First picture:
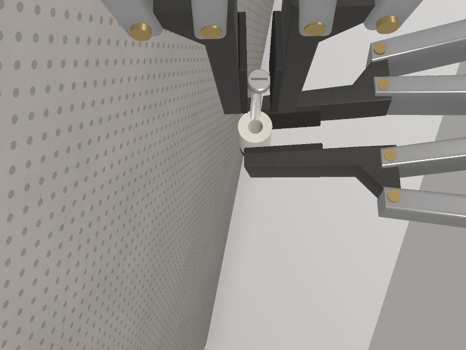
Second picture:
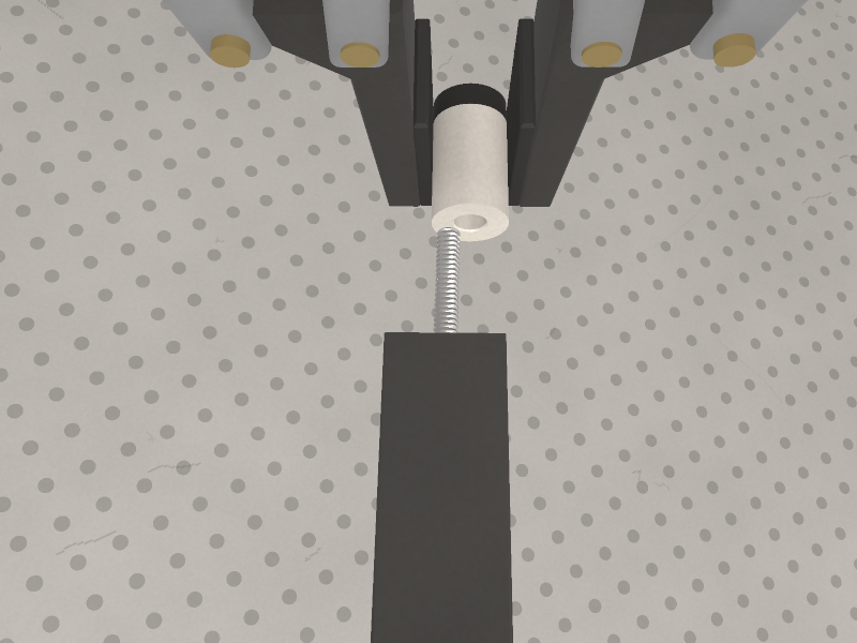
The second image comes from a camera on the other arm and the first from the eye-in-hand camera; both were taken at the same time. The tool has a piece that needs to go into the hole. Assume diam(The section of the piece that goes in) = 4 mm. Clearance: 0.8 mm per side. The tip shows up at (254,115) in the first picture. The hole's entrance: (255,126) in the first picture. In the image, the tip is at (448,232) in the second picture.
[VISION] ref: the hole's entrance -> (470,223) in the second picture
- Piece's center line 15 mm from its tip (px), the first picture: (256,98)
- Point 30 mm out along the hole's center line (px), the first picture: (255,93)
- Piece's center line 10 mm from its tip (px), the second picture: (447,285)
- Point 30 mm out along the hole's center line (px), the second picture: (470,392)
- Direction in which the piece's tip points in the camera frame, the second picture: [0.04, -0.91, 0.42]
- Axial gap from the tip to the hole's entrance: 2 mm
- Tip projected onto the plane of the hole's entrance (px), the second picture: (448,223)
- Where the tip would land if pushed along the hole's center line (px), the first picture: (254,117)
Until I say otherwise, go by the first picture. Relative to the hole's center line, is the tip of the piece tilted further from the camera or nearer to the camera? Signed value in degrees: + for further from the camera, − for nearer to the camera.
-1
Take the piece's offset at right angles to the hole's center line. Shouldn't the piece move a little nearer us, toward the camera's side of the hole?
Yes
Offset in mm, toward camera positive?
-4 mm
